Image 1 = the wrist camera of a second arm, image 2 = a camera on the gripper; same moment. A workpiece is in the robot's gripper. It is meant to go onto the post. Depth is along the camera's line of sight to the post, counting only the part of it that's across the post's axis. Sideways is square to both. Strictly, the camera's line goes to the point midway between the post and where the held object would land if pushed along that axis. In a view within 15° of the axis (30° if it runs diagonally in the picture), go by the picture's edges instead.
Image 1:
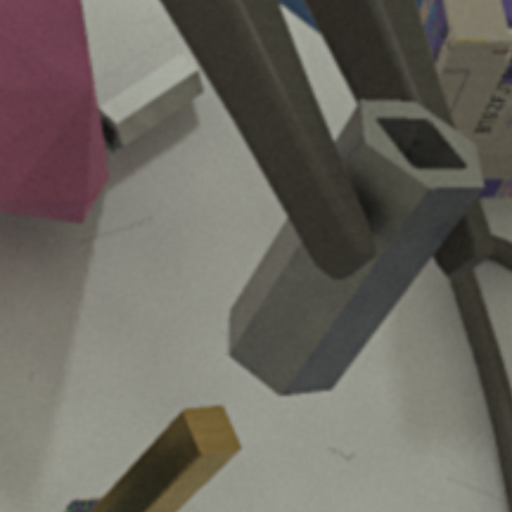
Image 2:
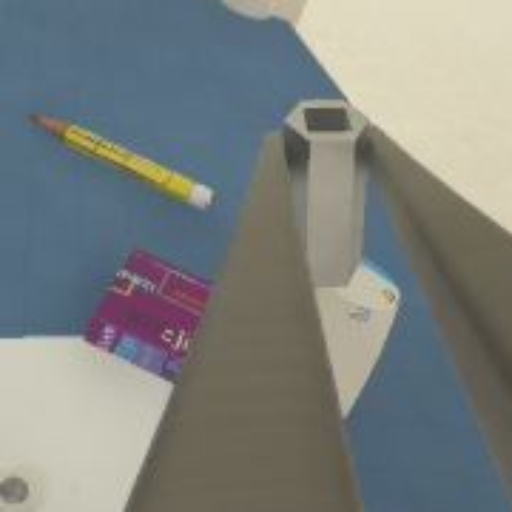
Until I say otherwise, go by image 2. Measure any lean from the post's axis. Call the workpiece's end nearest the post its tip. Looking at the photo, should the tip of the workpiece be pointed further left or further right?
It should be pointed further right.

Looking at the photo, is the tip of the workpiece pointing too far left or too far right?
It's pointing too far left.

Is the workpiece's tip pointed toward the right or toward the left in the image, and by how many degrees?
Toward the left, 3°

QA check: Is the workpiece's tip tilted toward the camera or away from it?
The tip is tilted 7° away from the camera.

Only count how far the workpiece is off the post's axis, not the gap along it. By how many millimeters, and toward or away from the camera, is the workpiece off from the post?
4.1 mm away from the camera.

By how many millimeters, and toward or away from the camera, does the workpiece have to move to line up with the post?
4.1 mm toward the camera.

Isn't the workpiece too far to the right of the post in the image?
Yes
